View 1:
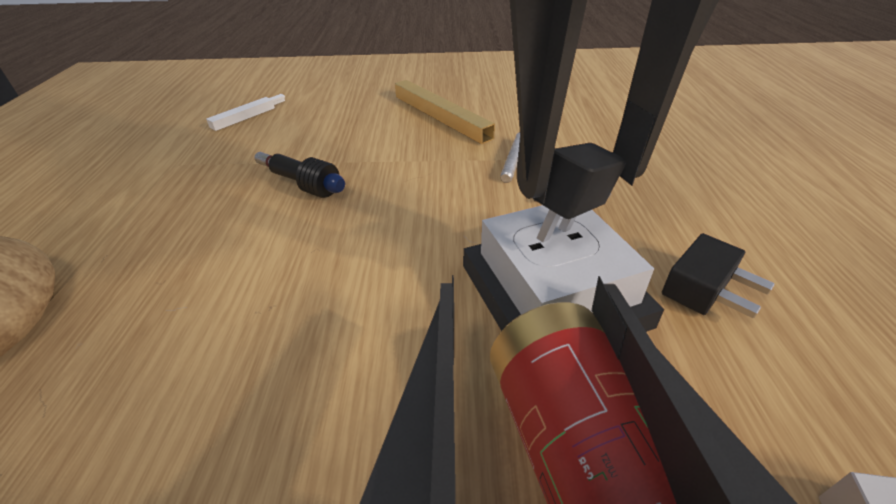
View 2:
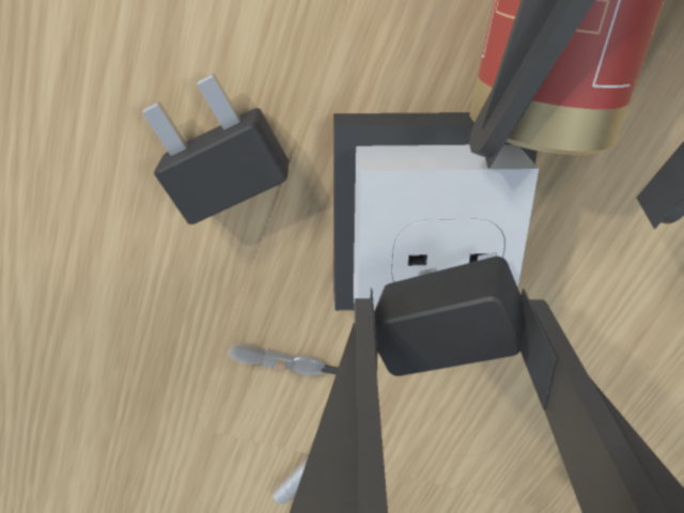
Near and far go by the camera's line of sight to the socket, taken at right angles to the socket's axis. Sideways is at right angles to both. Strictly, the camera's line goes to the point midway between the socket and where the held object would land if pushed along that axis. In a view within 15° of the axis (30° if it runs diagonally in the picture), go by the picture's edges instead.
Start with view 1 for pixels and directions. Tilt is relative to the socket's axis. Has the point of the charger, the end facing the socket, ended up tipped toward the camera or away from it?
Toward the camera
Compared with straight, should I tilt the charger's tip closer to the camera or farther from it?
Farther from the camera.
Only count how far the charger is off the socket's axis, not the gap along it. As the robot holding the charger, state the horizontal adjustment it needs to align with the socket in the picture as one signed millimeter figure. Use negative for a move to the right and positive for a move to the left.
-1.7 mm
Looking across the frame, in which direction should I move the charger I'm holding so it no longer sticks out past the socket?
To the right.
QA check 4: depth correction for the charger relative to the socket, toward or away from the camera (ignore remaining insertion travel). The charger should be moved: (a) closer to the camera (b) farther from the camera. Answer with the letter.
b
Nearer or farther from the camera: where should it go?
farther
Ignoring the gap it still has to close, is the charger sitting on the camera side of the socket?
Yes
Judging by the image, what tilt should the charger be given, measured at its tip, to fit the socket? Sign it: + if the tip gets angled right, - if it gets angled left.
14°
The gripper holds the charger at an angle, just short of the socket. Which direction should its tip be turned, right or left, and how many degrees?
Right, 14 degrees
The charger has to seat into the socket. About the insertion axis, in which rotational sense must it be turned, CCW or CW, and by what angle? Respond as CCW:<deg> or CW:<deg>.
CW:27
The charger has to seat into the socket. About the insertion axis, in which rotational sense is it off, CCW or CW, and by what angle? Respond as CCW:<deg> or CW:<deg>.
CCW:27
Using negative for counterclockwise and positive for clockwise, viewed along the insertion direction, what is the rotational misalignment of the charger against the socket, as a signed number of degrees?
-27°
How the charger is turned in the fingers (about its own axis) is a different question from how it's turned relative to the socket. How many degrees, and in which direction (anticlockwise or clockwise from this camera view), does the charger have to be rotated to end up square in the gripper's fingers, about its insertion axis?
27°, clockwise
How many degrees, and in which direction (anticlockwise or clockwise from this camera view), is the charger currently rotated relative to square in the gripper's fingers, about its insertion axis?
27°, anticlockwise
